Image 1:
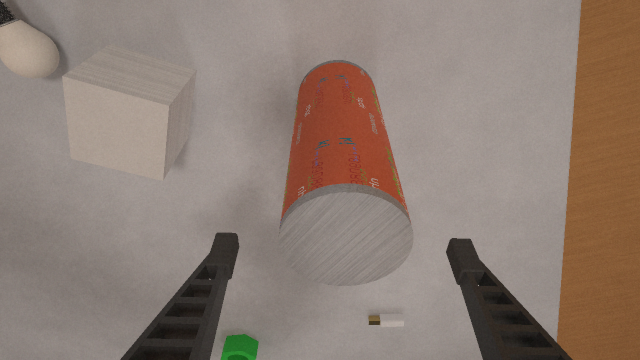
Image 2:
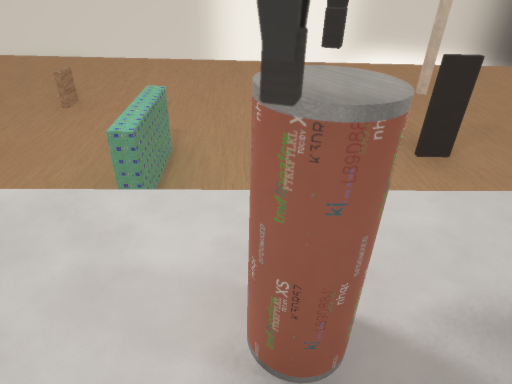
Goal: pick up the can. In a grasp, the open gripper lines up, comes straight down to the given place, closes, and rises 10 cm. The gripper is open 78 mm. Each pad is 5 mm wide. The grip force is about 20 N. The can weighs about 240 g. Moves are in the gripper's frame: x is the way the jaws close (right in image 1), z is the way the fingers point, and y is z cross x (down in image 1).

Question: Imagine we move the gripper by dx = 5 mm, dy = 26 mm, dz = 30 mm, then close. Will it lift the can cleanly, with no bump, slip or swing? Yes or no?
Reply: No

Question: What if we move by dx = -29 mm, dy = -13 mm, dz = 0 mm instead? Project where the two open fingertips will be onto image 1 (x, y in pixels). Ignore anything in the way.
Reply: [151, 211] and [373, 216]

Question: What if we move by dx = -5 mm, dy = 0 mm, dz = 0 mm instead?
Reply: [224, 239] and [433, 244]

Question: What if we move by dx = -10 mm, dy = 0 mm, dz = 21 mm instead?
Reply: [224, 202] and [411, 207]

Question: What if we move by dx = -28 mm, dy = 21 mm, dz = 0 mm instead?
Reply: [175, 274] and [366, 278]

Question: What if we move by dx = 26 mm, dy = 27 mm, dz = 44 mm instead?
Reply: [312, 214] and [463, 218]

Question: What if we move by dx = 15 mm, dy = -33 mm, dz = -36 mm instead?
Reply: [260, 255] and [582, 263]
